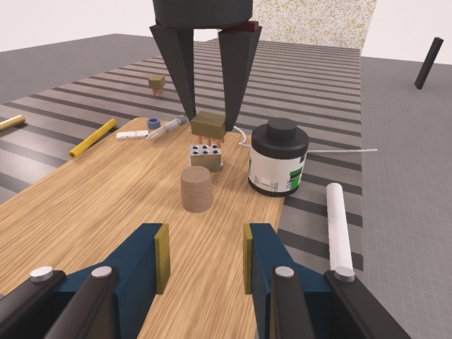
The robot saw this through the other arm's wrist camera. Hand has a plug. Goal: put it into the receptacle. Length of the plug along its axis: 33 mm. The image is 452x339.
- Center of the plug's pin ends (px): (211, 142)
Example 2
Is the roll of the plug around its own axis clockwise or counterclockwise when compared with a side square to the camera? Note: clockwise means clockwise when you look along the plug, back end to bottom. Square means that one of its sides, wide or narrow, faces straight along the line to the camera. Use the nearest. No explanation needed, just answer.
Clockwise
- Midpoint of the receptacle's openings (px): (205, 149)
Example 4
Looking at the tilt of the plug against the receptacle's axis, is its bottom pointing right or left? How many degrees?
Right, 2.2°
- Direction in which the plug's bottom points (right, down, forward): [0.01, 0.76, 0.65]
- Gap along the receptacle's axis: 8.6 mm
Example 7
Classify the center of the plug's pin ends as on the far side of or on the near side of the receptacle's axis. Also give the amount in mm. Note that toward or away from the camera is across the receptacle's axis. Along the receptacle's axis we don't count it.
Can't tell exactly from this view: somewhere between 8.0 mm to the near side and 3.0 mm to the far side. I'd look again from closer, or from another side.
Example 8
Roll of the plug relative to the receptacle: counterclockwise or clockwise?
Clockwise
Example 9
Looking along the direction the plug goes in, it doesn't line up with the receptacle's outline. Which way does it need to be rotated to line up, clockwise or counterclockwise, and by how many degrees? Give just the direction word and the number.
counterclockwise 28.9
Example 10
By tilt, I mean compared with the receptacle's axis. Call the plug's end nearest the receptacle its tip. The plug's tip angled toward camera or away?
away
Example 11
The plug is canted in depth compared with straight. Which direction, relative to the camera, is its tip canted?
Away from the camera
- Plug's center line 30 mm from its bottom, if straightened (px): (211, 119)
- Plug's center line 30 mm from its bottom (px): (210, 120)
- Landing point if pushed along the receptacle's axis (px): (211, 148)
